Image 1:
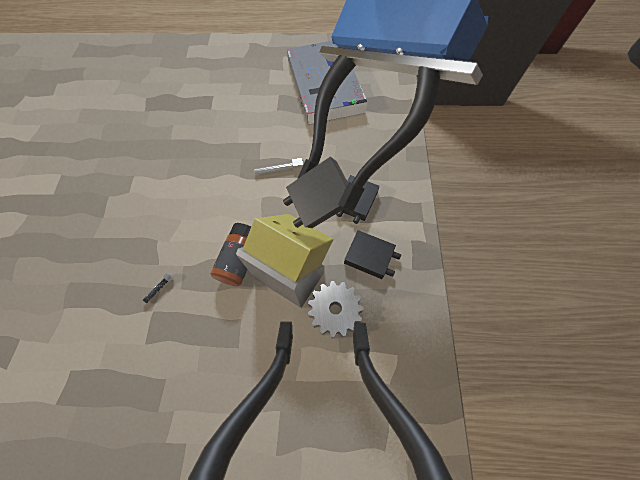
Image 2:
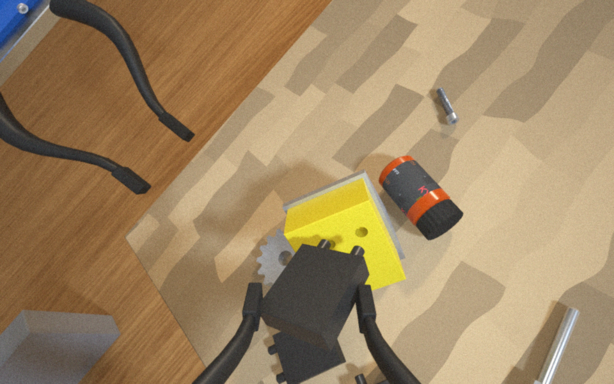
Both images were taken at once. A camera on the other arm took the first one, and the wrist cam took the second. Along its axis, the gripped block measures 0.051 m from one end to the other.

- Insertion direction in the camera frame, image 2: [0.03, -0.46, 0.89]
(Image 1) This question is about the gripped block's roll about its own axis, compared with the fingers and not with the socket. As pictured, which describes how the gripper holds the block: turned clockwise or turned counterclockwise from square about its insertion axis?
It's held turned counterclockwise from square.
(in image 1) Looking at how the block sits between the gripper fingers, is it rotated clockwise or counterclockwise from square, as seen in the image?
Counterclockwise
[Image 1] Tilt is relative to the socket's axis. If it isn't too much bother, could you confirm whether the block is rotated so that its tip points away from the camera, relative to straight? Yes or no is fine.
Yes
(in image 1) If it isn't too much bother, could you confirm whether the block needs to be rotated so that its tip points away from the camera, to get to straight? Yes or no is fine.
No
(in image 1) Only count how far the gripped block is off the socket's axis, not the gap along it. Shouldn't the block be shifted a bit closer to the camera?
No
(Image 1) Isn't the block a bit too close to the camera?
Yes
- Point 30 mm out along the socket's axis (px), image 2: (349, 274)
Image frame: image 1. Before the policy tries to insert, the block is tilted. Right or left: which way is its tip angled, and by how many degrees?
Left, 31 degrees
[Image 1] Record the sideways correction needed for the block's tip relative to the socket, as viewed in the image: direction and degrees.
Right, 31°
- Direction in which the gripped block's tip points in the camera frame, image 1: [-0.81, 0.47, 0.34]
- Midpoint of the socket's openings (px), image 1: (286, 228)
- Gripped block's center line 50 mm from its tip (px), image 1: (343, 179)
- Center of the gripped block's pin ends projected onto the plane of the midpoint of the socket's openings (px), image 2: (340, 230)
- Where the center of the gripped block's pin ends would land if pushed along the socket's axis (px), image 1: (283, 229)
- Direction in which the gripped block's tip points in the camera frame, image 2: [0.50, -0.62, 0.61]
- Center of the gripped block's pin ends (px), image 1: (290, 213)
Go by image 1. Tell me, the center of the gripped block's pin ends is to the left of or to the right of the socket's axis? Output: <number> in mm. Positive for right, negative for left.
-2.0
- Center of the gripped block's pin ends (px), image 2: (342, 245)
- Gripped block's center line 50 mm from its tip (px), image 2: (292, 328)
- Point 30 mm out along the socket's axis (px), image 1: (301, 195)
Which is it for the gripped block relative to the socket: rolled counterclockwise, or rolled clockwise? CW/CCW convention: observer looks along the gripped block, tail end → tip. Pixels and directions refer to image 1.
Clockwise
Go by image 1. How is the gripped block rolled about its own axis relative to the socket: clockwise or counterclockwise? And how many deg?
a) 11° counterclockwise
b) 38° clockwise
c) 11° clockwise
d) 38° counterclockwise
c
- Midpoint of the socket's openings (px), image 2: (345, 238)
